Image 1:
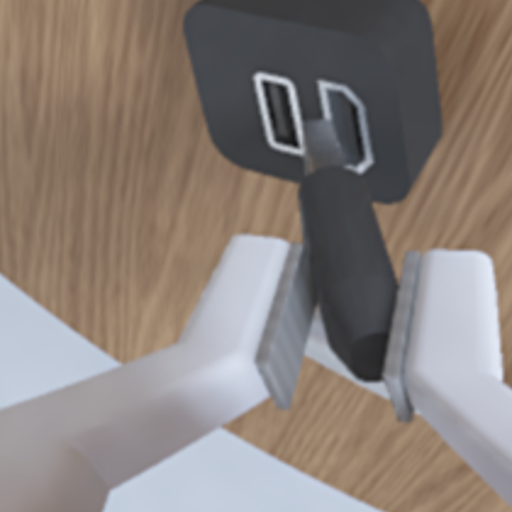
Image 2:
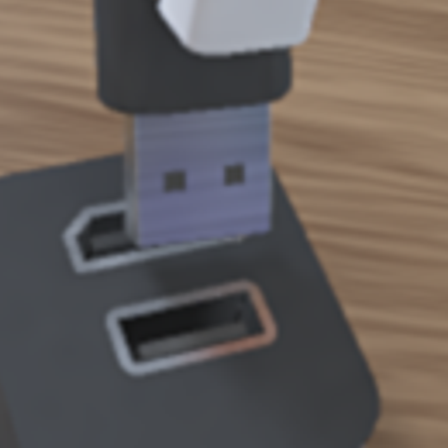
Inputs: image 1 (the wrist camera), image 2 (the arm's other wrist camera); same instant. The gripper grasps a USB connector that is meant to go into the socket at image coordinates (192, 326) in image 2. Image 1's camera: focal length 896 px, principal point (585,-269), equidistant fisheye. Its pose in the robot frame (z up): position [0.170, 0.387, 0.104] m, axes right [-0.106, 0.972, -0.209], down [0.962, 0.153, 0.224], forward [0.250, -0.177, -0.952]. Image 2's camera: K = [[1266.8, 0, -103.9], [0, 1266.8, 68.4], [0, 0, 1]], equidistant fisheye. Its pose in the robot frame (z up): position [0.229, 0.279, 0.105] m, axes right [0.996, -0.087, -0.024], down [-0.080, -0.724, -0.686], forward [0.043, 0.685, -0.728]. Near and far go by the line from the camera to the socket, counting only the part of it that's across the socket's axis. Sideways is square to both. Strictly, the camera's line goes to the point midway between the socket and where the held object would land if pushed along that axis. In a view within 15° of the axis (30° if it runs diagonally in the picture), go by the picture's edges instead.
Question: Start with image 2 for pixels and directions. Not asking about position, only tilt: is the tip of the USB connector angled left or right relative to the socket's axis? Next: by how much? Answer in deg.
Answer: 15° right

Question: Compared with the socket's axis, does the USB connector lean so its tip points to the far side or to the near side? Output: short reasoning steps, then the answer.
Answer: If it were straight, the USB connector would be seen about 37° from end-on
It's seen about 70° from end-on
Its tail end leans 70 - 37 = 33° to the far side, so its tip points to the near side
=> near side

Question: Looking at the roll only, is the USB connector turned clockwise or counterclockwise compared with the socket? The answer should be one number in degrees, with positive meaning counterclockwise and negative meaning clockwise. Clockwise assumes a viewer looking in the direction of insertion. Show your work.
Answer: Across its tip, its midline runs from (131,241) to (262,225)
Matched to the socket, that would run from (133,243) to (260,223)
So it's rolled about 7° clockwise
=> -7

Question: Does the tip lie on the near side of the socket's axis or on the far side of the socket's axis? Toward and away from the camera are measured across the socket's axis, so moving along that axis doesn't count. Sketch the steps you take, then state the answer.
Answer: Image 2: tip at (198,233), socket at (192,326)
Image 1: tip at (318,150), socket at (280,114)
Let g be the gap along the axis, d the offset away from image 2's camera, and s the offset to the right in image 2
s ≈ -1.8 mm
In image 2 it looks 7.9 mm out along the axis: 0.55 g + 0.84 d + 0.01 s = 7.9
In image 1 it looks 0.5 mm out along the axis: 0.76 g - 0.06 d + 0.65 s = 0.5
Solving: g = 2.8 mm, d = 7.6 mm
=> far side

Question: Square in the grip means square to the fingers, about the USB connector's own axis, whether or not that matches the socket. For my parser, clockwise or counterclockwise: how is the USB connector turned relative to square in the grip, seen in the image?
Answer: clockwise

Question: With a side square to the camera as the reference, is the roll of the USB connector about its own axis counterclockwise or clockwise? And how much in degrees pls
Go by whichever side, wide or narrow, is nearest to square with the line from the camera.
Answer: 16° counterclockwise
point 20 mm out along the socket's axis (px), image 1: (210,197)
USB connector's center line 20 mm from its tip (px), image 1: (344,250)
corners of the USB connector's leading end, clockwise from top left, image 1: (300,120), (332,117), (335,179), (305,182)
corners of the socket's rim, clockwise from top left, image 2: (115,318), (247,289), (267,334), (132,365)
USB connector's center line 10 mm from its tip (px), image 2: (196,122)
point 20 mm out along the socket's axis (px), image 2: (235,181)
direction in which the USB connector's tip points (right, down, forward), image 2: [0.08, 0.98, 0.20]
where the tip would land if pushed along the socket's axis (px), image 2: (192,252)
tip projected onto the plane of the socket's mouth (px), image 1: (327,139)
